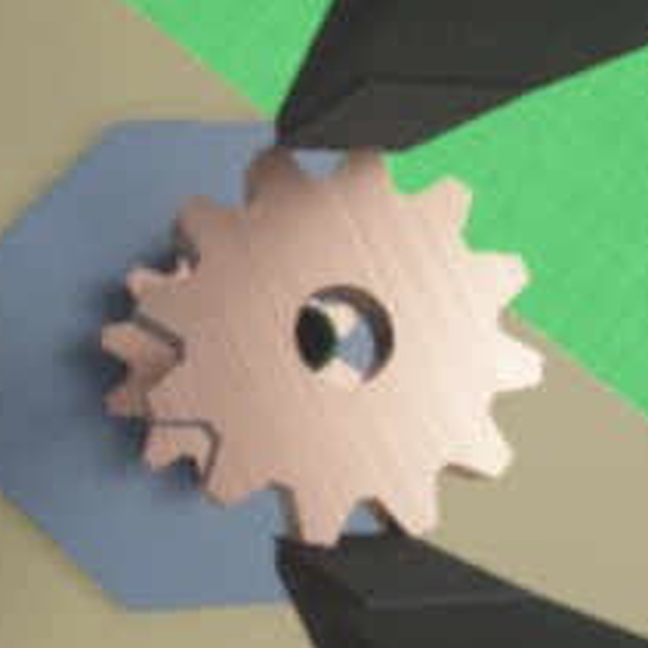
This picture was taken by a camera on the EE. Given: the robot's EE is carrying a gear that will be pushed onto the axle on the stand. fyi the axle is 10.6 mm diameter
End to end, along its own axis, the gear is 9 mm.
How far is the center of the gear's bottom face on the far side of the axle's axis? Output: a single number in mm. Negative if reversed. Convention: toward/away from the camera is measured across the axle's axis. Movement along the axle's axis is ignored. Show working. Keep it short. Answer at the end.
Leading end at [325, 347], axle at [306, 338]
Gap along the axis ≈ 12.8 mm
Pushed straight on, it lands at [300, 353]
Its miss has a component of 9.6 px towards the camera
Scale that way ≈ 6.72 px/mm
Offset = 9.6 / 6.72 = 1.4 mm
Answer: -1.4

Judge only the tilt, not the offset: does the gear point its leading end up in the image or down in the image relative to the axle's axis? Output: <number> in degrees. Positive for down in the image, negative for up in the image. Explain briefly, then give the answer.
Leading end at [325, 347]
10 mm back along its center line: [347, 333]
If it were straight, that would be at [348, 341]
The difference has a component of 8.2 px up in the image
At about 8.15 px/mm, that's 8.2 / 8.15 = 1.0 mm
Its back end leans asin(1.0 / 10) = 6° that way, so its leading end points down in the image
Answer: +6
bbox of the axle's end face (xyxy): [280, 311, 332, 365]
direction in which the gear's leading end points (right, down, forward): [-0.15, 0.17, 0.97]
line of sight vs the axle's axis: 16°
